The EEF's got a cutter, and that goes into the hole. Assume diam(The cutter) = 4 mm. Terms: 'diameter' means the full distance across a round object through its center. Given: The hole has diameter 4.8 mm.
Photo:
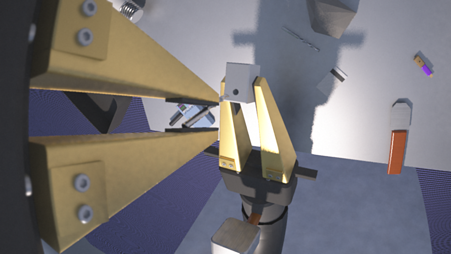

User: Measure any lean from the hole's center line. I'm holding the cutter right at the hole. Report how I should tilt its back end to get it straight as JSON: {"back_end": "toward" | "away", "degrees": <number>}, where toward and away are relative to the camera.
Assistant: {"back_end": "toward", "degrees": 2}
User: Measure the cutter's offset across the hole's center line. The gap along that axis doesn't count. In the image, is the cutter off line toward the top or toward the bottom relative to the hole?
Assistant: Toward the bottom
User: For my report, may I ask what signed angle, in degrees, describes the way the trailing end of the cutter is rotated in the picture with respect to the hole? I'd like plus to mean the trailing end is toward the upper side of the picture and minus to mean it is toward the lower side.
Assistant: -14°
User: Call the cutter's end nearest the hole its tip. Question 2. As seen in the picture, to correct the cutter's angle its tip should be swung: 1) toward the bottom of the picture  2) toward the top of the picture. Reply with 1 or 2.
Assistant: 1
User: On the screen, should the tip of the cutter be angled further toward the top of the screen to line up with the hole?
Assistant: No
